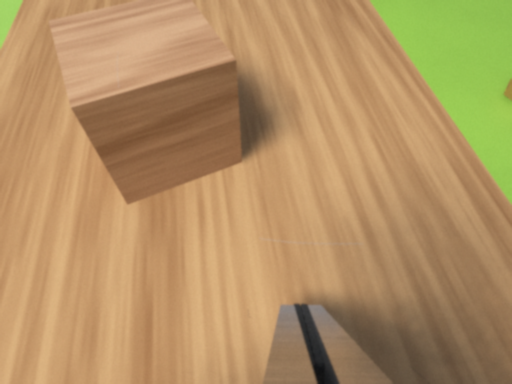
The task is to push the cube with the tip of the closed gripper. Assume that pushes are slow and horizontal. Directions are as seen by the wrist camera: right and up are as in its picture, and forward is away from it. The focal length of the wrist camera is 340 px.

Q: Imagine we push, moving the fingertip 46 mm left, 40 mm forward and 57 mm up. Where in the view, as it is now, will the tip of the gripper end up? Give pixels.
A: [181, 148]

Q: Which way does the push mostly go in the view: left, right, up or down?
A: up

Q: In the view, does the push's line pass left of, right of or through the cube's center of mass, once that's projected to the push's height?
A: Through it

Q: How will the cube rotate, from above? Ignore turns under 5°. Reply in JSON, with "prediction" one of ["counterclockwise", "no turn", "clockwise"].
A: {"prediction": "no turn"}

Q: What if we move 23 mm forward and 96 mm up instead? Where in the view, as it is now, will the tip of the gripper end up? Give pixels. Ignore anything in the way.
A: [292, 42]

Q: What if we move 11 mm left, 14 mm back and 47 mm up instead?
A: [266, 160]
